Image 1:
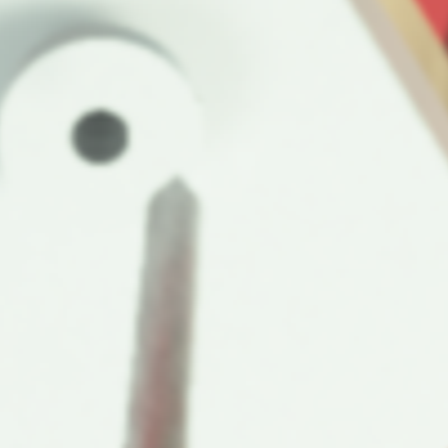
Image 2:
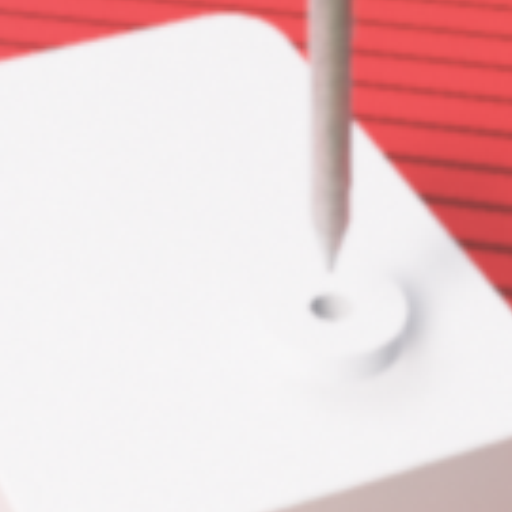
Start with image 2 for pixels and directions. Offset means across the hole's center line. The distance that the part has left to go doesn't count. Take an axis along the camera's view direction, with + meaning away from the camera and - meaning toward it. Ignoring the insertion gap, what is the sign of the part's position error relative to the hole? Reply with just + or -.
-

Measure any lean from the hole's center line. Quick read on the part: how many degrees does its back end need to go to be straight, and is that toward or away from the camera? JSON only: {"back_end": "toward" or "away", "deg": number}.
{"back_end": "toward", "deg": 5}
